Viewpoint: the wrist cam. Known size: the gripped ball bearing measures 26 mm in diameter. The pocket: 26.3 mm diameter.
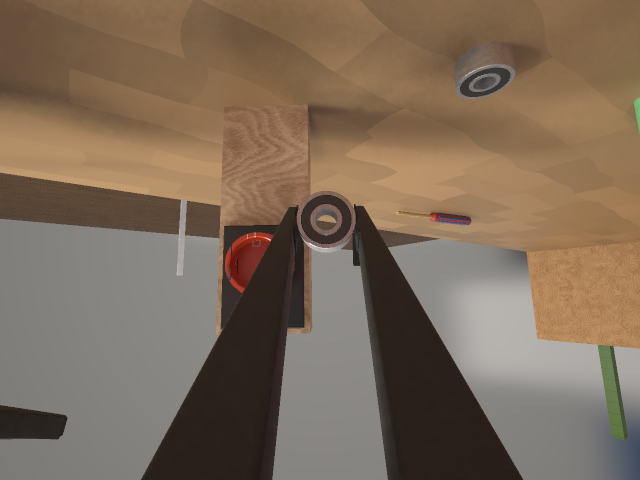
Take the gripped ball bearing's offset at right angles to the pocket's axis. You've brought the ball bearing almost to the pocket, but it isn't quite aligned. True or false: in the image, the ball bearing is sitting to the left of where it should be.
False
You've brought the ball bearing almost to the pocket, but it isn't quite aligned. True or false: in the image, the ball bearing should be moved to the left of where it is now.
True
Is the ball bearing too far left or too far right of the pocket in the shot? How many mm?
Right, 35 mm
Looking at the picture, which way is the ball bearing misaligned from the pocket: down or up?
Up
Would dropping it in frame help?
Yes
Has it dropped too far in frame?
No
